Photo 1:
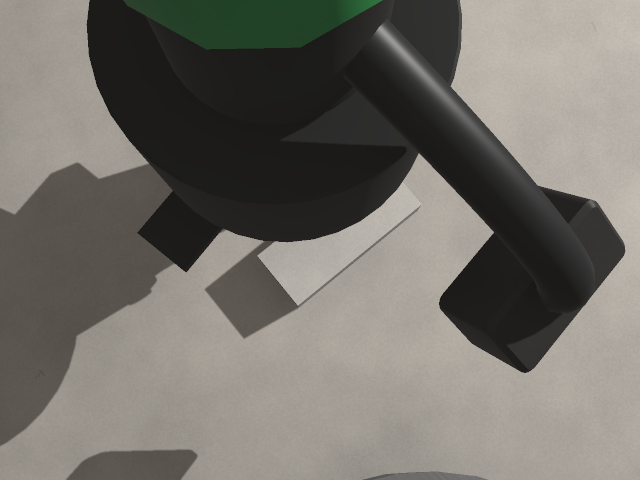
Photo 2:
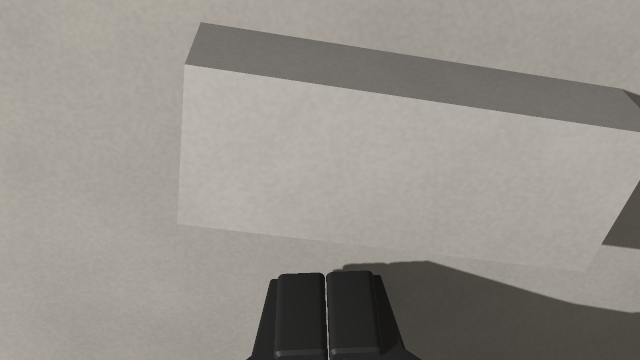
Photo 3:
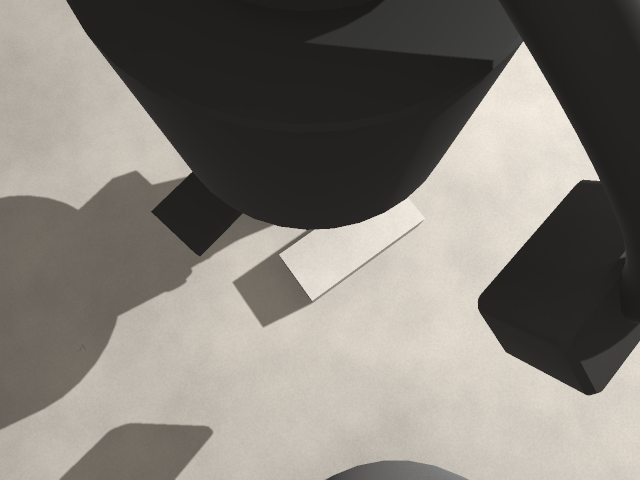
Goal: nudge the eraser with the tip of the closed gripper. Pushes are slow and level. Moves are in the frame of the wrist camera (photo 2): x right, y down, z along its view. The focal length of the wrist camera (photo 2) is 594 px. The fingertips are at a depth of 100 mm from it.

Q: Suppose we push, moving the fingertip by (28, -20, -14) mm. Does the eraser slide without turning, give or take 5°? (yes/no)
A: no
